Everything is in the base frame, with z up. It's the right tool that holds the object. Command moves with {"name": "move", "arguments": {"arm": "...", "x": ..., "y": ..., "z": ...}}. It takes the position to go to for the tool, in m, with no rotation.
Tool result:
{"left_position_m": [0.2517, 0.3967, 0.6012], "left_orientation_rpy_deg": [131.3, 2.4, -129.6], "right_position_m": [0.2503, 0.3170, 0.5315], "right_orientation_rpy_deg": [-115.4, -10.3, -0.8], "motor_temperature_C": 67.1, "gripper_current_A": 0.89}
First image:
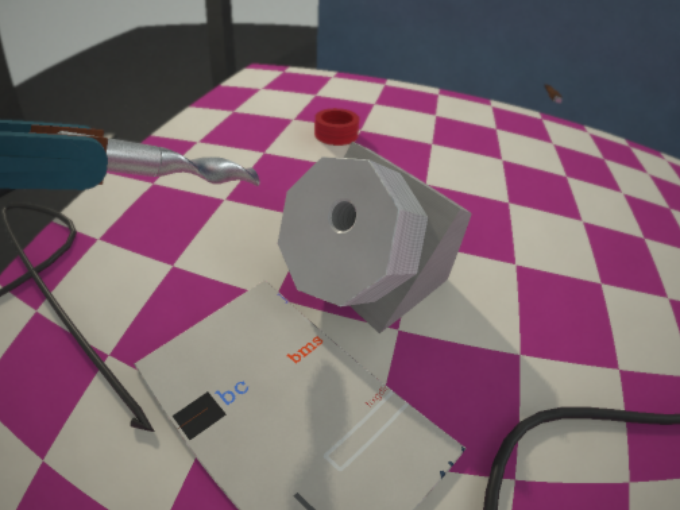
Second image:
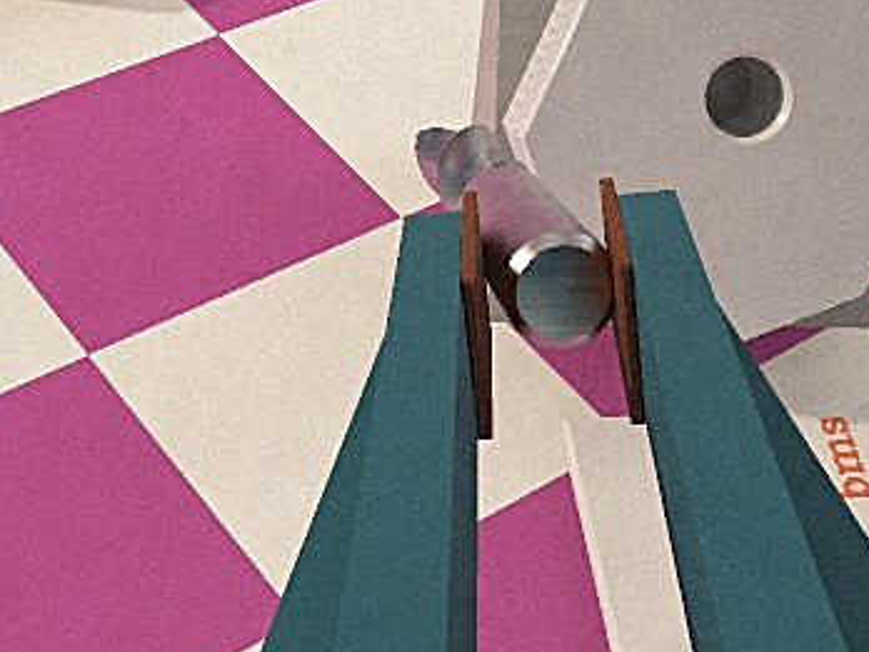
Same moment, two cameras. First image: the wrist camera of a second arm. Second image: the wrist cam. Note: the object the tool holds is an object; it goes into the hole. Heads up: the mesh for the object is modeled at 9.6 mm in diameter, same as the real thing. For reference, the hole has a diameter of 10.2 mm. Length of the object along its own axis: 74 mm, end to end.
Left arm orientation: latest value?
[131.3, 2.4, -129.6]
